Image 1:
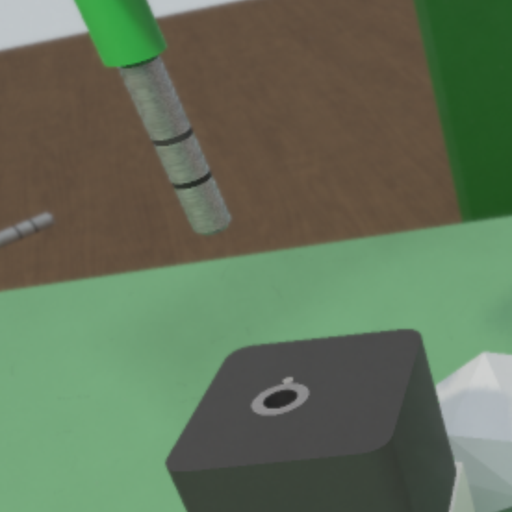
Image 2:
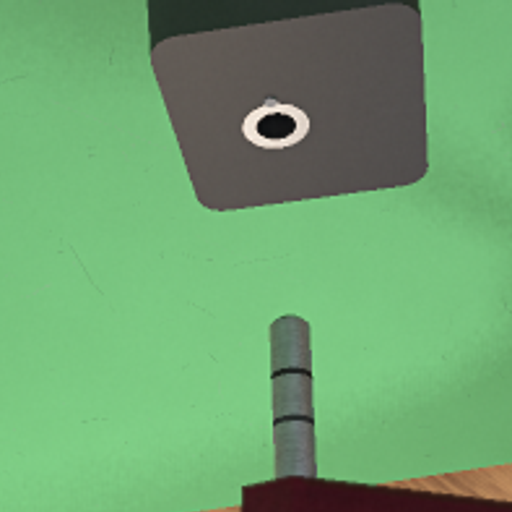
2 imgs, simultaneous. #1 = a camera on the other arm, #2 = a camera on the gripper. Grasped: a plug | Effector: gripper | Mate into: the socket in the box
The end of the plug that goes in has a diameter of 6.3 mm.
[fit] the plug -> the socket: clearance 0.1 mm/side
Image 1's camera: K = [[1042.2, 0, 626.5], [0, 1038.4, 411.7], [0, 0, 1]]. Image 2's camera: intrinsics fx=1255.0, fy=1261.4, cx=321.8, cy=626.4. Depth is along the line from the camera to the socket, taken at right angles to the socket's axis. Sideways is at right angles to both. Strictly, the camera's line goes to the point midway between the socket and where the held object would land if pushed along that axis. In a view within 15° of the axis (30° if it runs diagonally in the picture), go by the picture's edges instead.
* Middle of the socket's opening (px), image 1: (280, 399)
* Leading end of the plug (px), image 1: (214, 228)
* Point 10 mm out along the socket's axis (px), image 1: (264, 354)
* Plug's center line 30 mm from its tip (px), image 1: (135, 54)
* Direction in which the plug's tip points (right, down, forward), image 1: [0.16, 0.78, 0.61]
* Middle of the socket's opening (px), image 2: (276, 126)
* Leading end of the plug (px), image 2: (289, 321)
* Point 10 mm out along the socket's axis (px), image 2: (280, 179)
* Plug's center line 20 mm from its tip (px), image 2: (294, 444)
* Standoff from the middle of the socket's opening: 35.2 mm
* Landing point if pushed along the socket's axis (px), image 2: (272, 127)
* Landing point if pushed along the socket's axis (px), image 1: (277, 400)

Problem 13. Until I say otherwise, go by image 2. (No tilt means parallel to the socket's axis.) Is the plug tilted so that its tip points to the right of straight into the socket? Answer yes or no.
yes

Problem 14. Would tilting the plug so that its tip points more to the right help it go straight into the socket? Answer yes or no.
no

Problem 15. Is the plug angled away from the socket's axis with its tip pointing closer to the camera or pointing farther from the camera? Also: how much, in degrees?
Closer, 3.9 deg

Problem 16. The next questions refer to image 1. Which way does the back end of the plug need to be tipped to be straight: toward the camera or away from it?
The back end needs to be tipped away from the camera.
